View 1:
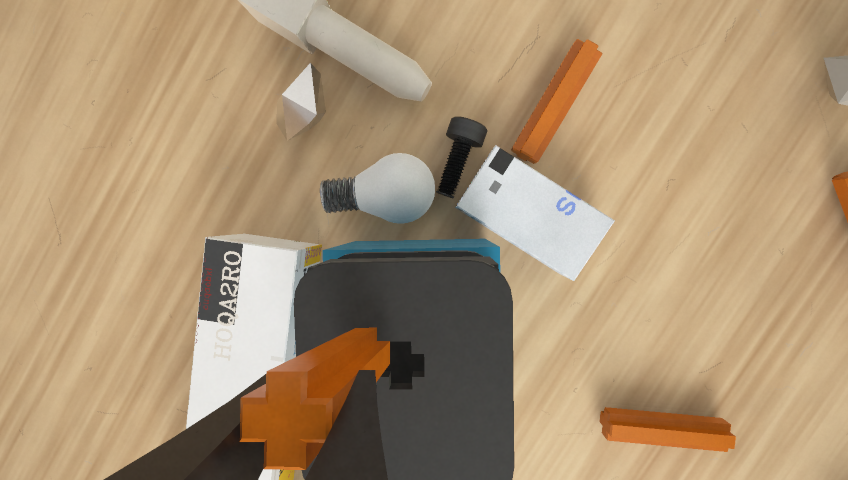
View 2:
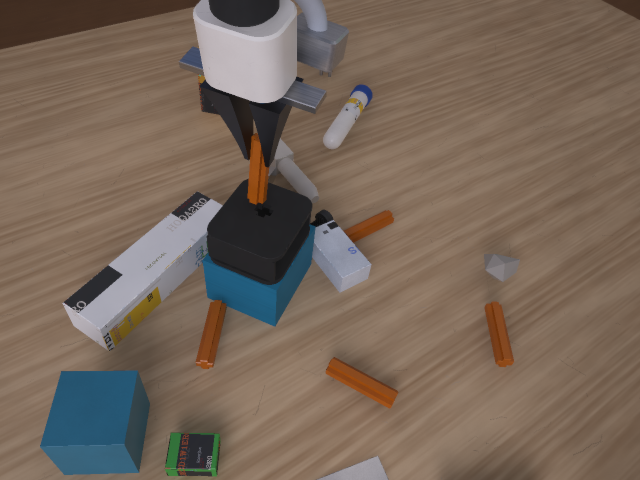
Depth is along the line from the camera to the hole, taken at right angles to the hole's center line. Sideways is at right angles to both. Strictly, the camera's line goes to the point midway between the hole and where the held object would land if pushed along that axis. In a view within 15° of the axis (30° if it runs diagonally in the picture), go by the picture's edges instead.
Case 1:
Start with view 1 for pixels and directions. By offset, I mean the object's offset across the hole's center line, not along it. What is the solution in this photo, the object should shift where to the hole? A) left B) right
B
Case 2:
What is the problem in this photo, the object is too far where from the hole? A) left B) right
A
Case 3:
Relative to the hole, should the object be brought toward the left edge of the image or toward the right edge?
It should be brought toward the right edge.
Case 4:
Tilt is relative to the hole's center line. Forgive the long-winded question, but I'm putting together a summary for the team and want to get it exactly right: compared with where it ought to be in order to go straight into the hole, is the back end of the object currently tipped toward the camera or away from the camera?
Toward
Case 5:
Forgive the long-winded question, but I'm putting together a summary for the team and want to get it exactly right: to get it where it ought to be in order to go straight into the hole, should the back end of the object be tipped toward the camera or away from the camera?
Away
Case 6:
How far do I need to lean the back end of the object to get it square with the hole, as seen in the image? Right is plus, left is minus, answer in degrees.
4°
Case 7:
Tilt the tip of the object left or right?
Left
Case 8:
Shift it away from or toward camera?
Away
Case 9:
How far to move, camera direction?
1.1 mm away from the camera.
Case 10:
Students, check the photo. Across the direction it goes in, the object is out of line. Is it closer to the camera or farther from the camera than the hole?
Closer
